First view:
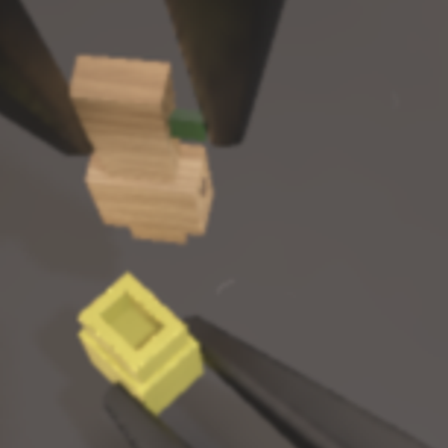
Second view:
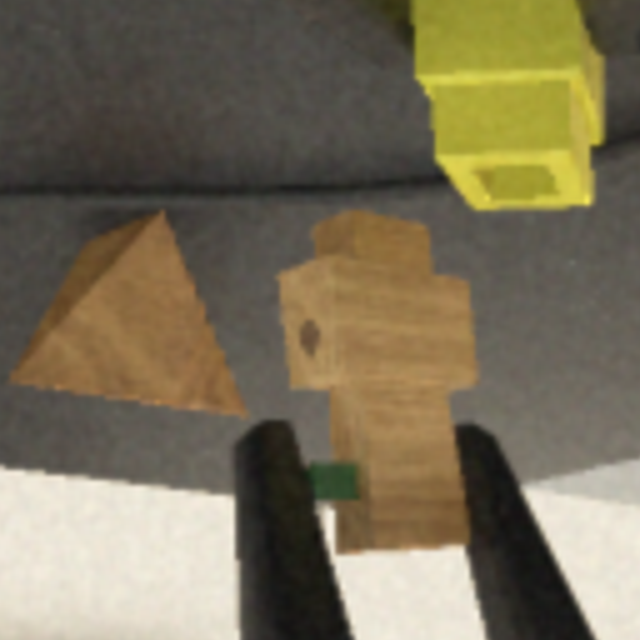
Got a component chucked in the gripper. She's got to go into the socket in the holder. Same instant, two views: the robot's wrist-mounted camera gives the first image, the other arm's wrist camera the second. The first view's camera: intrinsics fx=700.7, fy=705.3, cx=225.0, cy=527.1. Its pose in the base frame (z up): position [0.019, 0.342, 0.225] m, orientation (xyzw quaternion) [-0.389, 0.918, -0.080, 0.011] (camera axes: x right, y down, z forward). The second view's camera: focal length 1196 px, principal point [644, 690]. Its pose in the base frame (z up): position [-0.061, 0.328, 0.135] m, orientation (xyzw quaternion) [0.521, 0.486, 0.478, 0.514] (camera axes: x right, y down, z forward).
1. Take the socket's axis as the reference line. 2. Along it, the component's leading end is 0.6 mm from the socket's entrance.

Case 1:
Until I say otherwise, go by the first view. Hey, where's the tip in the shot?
[163, 225]
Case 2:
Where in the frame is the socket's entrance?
[131, 320]
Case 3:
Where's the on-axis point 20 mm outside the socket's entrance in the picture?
[113, 268]
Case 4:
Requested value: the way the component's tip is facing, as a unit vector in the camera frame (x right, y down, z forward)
[0.10, 0.18, 0.98]
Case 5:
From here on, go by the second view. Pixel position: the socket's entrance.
[518, 184]
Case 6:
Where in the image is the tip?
[370, 224]
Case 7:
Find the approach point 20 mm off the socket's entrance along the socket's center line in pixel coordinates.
[522, 354]
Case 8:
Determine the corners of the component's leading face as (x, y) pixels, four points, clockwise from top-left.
[315, 224], [352, 208], [425, 224], [387, 239]
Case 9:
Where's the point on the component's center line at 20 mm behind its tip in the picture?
[387, 378]
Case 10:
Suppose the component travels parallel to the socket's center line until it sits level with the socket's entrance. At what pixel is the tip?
[370, 220]
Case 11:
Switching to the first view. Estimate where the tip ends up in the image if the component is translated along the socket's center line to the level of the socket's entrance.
[163, 227]
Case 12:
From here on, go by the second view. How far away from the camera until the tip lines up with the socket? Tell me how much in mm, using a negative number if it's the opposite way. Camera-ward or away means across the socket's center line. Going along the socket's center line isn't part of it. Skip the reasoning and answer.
-17.3
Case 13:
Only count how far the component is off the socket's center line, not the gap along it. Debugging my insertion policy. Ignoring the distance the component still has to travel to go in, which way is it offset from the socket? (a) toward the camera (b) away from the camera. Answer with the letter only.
b
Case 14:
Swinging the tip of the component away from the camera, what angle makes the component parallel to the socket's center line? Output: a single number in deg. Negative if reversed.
-1
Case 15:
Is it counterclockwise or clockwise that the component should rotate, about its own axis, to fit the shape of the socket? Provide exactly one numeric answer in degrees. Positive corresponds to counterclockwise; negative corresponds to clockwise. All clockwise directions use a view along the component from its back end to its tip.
-35
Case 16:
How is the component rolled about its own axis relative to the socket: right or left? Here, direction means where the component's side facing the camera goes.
left
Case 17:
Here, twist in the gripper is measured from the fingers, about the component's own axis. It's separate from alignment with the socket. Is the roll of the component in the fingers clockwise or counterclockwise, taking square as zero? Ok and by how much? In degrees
10° clockwise
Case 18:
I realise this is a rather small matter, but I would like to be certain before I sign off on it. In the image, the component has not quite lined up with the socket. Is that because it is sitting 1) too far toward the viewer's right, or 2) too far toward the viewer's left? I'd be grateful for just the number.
2
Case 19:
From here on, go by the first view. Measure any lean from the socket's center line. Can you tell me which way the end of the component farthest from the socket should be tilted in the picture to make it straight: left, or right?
Right
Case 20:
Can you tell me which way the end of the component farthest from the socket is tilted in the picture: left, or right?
Left
